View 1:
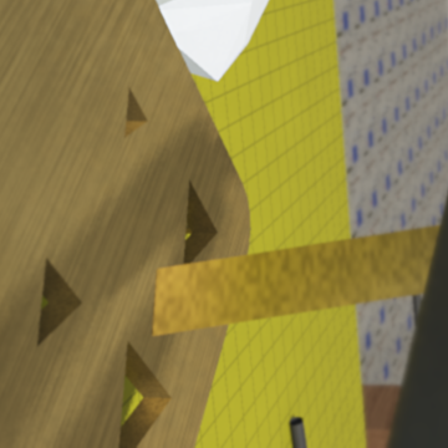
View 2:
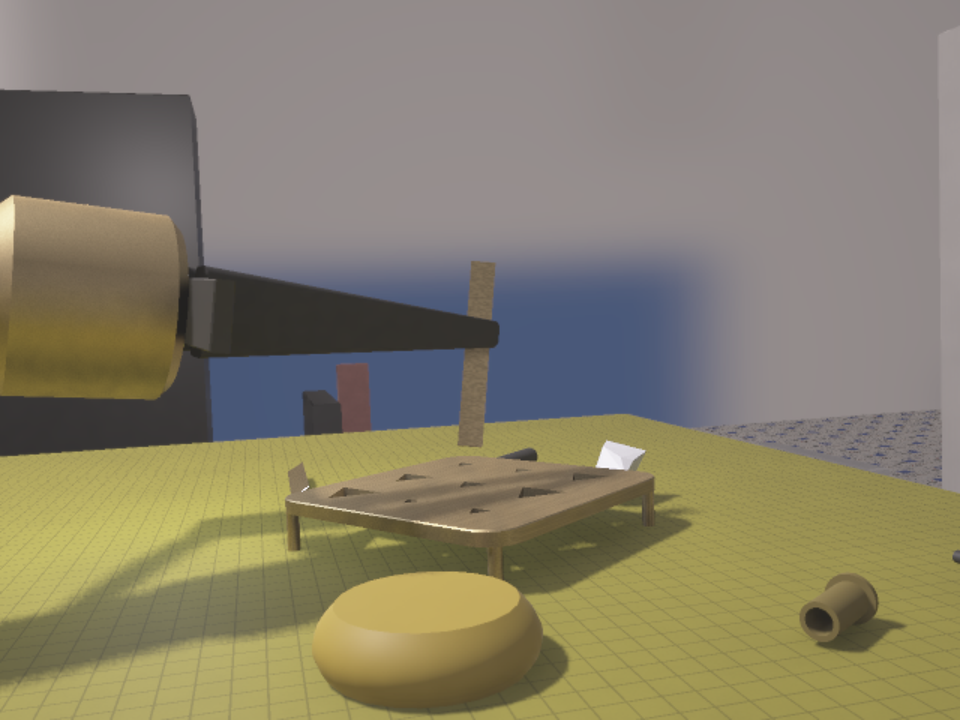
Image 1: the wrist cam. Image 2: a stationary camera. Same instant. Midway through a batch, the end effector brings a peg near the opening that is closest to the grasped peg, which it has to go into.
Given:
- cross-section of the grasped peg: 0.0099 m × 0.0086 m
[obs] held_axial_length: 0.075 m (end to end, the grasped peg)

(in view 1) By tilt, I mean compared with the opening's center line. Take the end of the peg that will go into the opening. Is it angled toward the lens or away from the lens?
Toward the lens
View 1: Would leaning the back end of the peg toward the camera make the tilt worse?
No
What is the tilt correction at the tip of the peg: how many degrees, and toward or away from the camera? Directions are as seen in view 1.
5° away from the camera
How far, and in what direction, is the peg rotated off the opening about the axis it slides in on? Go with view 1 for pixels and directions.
21 degrees clockwise
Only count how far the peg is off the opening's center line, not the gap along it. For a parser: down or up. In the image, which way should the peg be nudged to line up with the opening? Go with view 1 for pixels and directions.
up
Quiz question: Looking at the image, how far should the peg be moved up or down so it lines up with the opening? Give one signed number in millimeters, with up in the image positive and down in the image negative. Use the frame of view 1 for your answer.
+1.0 mm
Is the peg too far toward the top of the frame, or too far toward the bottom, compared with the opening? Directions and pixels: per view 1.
Too far toward the bottom
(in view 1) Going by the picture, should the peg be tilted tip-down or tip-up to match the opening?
tip-up
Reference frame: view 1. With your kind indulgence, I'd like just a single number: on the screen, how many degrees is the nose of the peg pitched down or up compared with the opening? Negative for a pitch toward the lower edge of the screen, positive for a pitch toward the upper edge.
-9°
